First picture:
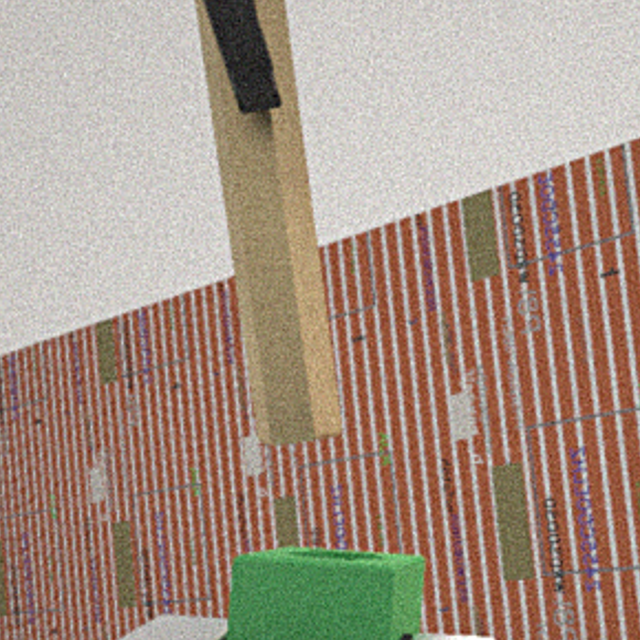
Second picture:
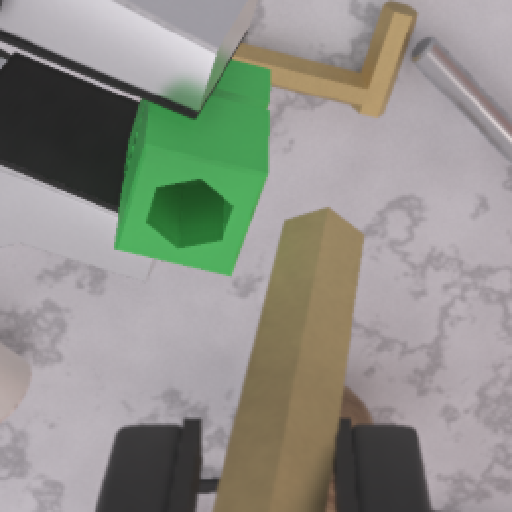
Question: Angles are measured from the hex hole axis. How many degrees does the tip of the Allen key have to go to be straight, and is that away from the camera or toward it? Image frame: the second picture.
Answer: 11°, toward the camera

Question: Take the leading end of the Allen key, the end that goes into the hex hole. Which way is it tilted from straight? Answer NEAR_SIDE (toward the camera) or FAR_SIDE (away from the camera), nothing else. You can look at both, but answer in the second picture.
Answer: FAR_SIDE

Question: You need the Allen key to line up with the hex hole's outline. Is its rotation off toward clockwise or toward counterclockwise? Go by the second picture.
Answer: It's off toward counterclockwise.

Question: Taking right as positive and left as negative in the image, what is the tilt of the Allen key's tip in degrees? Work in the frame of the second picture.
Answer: 6°

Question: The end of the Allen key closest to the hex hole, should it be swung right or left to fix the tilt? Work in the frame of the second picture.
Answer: It should be swung left.

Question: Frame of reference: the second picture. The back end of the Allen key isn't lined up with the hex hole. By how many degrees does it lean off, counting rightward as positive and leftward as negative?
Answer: -6°

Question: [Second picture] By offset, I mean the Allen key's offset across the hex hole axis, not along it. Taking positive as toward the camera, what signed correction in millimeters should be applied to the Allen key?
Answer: -5.9 mm

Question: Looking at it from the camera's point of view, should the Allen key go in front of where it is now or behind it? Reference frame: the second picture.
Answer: behind

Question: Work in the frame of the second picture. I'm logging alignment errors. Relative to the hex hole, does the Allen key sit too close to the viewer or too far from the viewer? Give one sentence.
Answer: It sits too close to the viewer.

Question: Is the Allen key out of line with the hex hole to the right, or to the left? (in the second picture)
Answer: right

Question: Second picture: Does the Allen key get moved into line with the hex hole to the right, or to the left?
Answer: left
